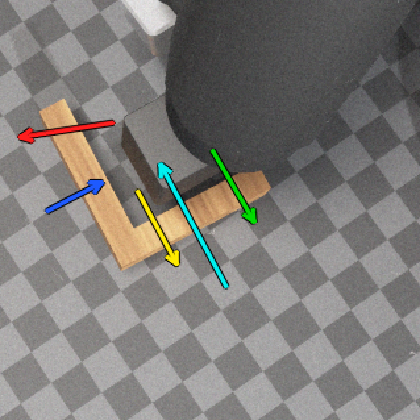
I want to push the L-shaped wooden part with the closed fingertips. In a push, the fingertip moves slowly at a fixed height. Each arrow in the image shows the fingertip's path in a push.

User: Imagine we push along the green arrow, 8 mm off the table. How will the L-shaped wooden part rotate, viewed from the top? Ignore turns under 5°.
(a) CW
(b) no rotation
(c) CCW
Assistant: a
